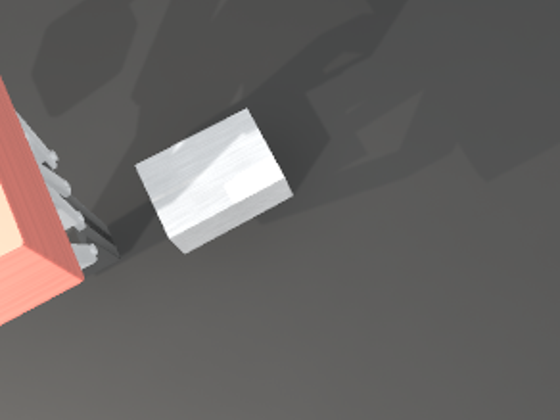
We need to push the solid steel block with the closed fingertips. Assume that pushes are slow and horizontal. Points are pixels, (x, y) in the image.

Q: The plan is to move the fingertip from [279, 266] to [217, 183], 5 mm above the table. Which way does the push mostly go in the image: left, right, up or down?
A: up

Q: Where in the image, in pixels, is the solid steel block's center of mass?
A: [216, 180]

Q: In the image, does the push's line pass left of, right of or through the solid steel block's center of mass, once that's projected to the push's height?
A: Through it

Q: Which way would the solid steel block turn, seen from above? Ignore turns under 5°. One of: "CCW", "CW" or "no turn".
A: no turn
